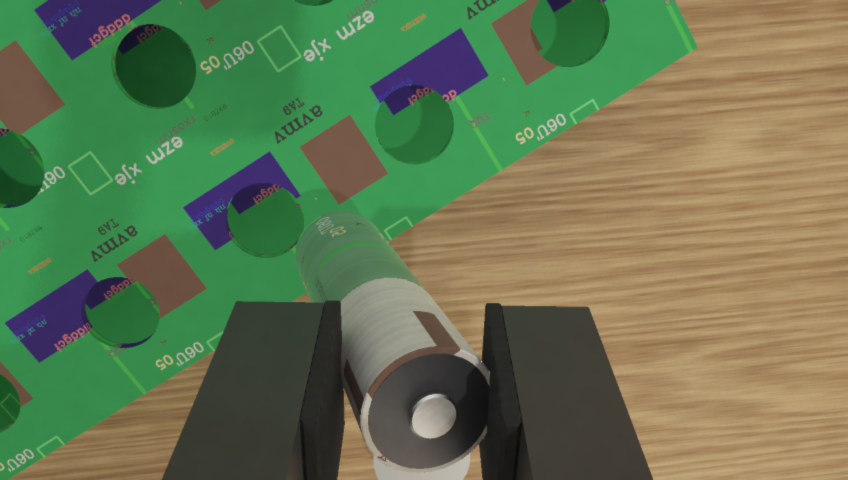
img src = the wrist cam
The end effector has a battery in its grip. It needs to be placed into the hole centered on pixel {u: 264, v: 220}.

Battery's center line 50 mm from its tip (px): [401, 360]
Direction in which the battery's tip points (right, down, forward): [-0.29, -0.30, 0.91]
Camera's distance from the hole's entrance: 18.7 cm
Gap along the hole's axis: 30 mm
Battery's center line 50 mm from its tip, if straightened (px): [328, 353]
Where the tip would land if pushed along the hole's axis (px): [343, 217]

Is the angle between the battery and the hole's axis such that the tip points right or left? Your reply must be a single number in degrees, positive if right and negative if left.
-12

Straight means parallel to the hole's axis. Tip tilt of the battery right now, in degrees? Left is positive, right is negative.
+12°

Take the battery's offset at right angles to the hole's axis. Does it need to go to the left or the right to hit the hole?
left

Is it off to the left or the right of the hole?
right

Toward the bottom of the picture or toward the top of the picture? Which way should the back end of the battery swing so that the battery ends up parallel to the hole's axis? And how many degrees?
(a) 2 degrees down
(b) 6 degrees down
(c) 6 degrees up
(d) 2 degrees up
d

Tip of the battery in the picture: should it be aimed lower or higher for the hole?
lower

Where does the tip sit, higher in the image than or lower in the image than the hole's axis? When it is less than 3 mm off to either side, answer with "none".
none
